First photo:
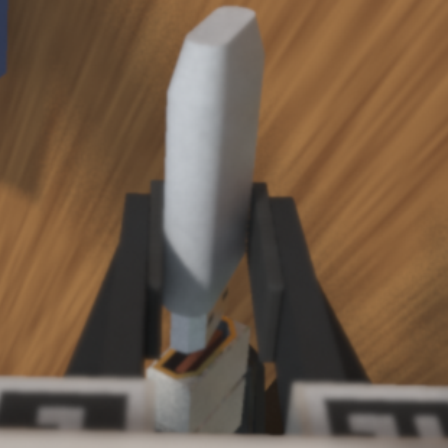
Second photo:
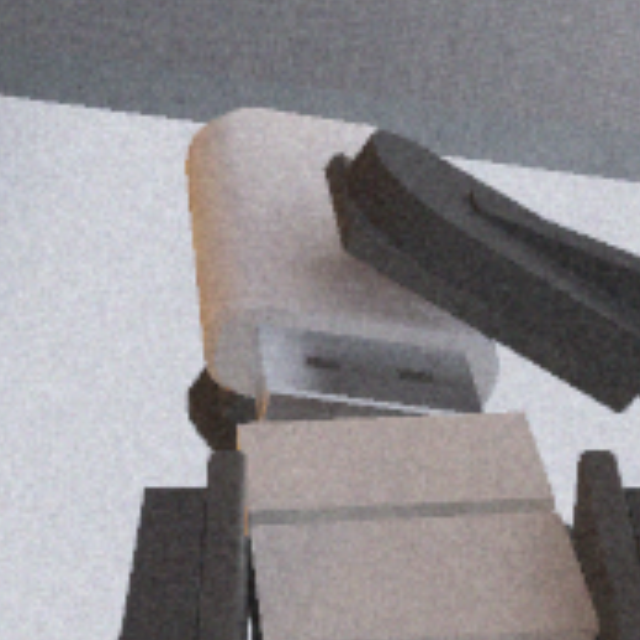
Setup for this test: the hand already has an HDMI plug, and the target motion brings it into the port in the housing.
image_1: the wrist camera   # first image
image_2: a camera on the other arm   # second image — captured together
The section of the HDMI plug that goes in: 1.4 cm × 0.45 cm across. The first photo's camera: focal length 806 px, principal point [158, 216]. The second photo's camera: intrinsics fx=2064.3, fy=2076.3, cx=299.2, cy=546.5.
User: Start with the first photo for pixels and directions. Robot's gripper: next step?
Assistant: Twist the HDMI plug 12 degrees clockwise, as seen from its back end. Then push it straight in.
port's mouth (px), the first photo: [200, 346]
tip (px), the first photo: [202, 324]
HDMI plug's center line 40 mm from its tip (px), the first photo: [218, 77]
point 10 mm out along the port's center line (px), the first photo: [203, 295]
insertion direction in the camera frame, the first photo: [-0.02, 0.83, 0.55]
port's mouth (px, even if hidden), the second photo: [379, 469]
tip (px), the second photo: [369, 434]
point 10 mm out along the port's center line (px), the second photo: [361, 389]
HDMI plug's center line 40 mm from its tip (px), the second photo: [311, 177]
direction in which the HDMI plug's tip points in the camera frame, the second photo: [0.09, 0.55, -0.83]
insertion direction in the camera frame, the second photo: [0.09, 0.55, -0.83]
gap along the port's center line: 4.3 mm
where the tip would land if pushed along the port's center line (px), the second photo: [377, 470]
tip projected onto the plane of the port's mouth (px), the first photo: [200, 345]
